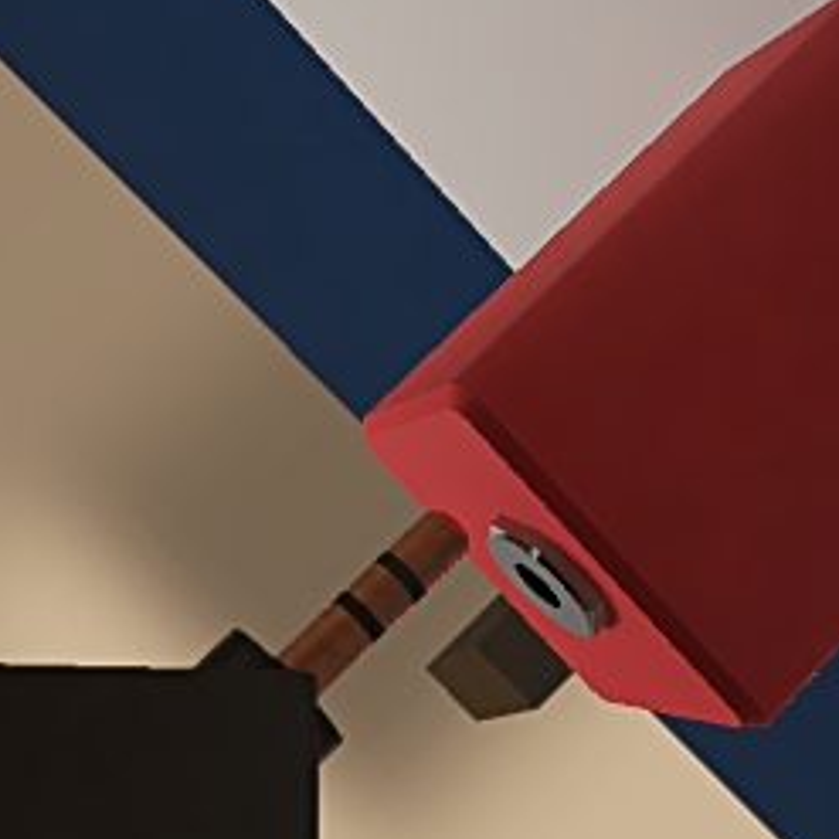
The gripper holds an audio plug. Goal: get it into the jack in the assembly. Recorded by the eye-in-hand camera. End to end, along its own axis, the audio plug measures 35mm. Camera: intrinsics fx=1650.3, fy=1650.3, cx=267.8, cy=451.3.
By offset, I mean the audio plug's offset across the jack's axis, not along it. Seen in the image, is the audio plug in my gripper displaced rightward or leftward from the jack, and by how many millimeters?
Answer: Leftward, 6 mm
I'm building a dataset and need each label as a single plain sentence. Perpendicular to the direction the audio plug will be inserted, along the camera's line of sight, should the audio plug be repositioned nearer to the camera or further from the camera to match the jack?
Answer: It should be repositioned further from the camera.
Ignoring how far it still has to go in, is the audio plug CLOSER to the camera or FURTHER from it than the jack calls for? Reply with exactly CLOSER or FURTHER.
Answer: CLOSER
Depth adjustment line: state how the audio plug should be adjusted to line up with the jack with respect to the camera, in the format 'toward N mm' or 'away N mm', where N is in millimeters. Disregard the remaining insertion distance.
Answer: away 7 mm
